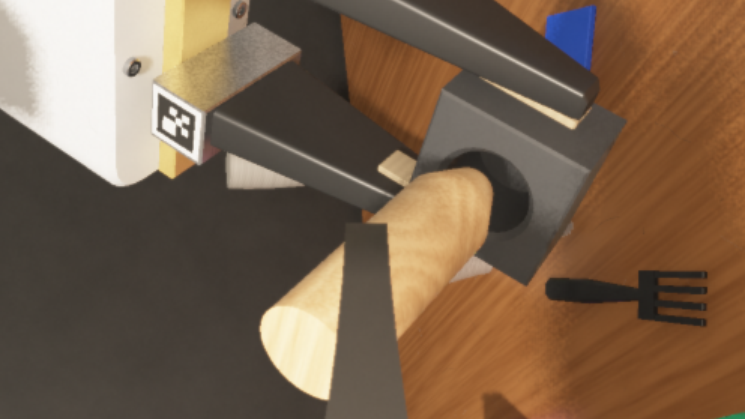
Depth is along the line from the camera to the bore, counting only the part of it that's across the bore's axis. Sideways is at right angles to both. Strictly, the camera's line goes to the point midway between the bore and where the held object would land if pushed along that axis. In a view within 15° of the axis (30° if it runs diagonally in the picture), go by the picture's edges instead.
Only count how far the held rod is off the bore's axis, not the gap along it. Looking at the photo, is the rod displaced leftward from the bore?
Yes
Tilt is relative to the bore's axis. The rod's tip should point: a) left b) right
a
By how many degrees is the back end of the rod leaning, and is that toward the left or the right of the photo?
2°, toward the left.
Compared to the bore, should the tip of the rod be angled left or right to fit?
Left.
